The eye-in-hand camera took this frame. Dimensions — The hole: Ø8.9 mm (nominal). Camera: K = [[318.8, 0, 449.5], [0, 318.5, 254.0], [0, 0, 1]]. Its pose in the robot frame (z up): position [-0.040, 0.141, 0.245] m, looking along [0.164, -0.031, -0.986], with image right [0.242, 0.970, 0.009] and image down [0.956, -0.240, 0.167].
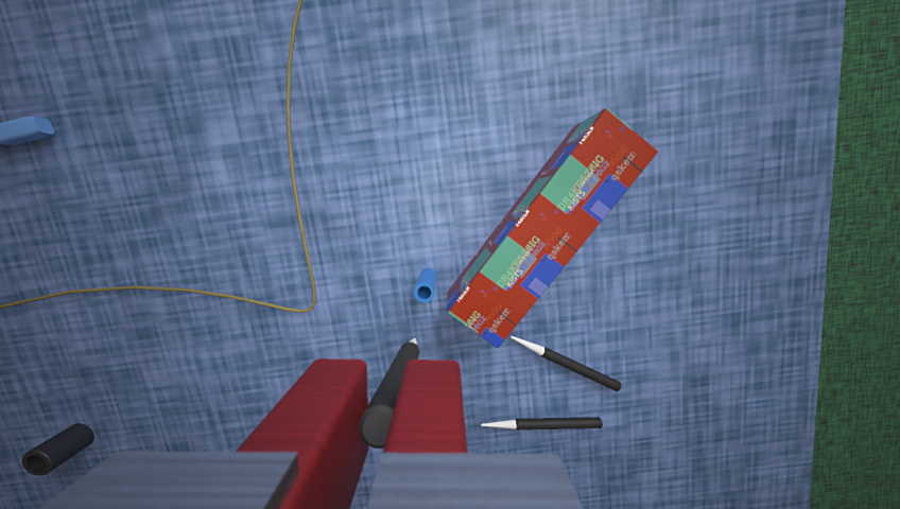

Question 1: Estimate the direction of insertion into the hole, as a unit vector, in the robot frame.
[0.00, 0.00, -1.00]
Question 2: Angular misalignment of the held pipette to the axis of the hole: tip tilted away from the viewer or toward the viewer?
Away
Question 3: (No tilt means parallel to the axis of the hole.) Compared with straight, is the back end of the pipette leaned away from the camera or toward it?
Toward the camera
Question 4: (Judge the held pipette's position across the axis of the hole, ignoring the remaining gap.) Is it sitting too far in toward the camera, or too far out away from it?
Too far out away from it
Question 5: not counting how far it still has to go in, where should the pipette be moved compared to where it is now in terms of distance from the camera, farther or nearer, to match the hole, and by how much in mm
nearer, 12.2 mm
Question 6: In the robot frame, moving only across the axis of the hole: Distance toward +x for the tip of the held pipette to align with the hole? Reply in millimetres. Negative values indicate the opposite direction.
-11.2
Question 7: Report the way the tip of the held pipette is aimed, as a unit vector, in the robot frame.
[0.24, -0.09, -0.97]
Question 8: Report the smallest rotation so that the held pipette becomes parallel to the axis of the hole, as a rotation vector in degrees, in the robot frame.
[5, 14, 0]
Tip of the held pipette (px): (414, 339)
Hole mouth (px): (424, 292)
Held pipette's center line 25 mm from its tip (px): (410, 349)
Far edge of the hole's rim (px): (422, 299)
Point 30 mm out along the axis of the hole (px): (420, 308)
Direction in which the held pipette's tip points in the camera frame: [-0.04, 0.09, 1.00]
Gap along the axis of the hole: 44.2 mm
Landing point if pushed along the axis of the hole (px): (421, 310)
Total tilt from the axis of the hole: 15°
